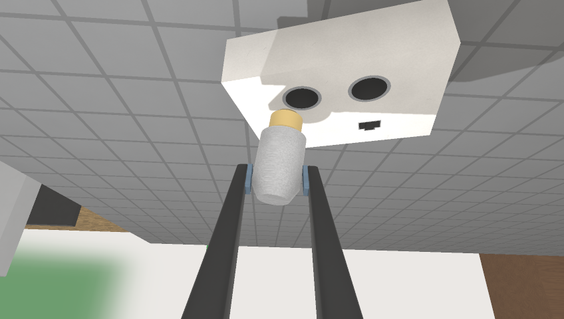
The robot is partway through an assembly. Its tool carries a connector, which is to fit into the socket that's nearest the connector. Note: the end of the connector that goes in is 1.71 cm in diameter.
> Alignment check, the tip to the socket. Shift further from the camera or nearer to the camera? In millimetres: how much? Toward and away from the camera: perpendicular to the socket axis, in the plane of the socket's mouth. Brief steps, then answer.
Tip at (287, 115), socket at (301, 98)
Gap along the axis ≈ 9.6 mm
Pushed straight in, it lands at (287, 100)
Its miss has a component of 1.3 px further from the camera
Scale that way ≈ 1.13 px/mm
Offset = 1.3 / 1.13 = 1.2 mm
Answer: nearer, 1.2 mm
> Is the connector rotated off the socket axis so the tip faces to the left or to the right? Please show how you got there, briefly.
Tip at (287, 115)
30 mm back along its center line: (278, 166)
If it were straight, that would be at (286, 167)
The difference has a component of 7.8 px to the left
At about 2.06 px/mm, that's 7.8 / 2.06 = 3.8 mm
Its back end leans asin(3.8 / 30) = 7° that way, so its tip points to the right
Answer: right
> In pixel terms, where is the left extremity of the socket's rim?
(285, 99)
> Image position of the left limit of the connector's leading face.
(276, 114)
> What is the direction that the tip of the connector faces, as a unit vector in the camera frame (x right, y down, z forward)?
[0.15, -0.89, 0.43]
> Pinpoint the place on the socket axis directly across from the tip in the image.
(302, 113)
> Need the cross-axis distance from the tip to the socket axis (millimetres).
7.8 mm
